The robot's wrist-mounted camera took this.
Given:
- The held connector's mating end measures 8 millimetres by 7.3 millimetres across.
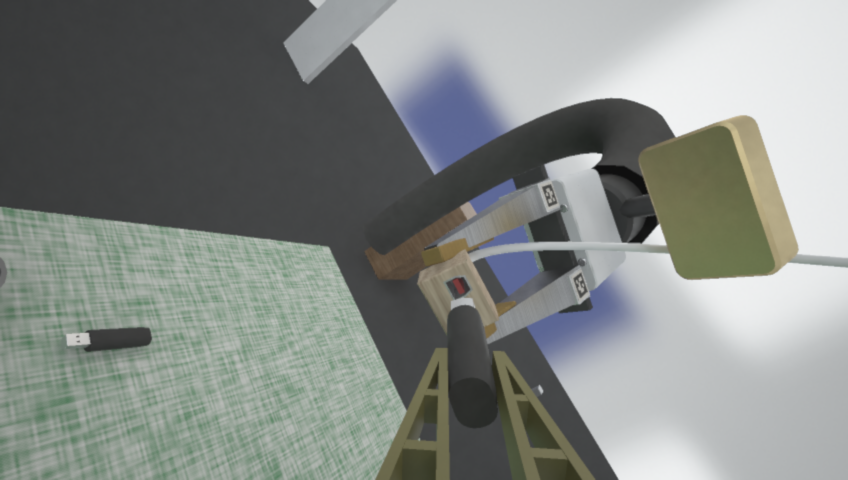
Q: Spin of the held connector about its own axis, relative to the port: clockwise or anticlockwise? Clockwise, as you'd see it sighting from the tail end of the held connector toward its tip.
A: clockwise
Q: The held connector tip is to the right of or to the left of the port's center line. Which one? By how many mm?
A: 1 mm right
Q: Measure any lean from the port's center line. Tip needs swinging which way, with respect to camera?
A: Away from the camera.
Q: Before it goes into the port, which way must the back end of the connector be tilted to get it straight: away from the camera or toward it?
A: The back end must be tilted 2° toward the camera.
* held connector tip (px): [464, 308]
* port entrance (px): [458, 287]
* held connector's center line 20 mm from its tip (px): [467, 337]
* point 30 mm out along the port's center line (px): [461, 320]
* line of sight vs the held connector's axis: 25°
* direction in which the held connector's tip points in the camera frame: [0.06, -0.27, 0.96]
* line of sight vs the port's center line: 21°
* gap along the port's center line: 20 mm
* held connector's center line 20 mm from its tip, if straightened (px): [467, 335]
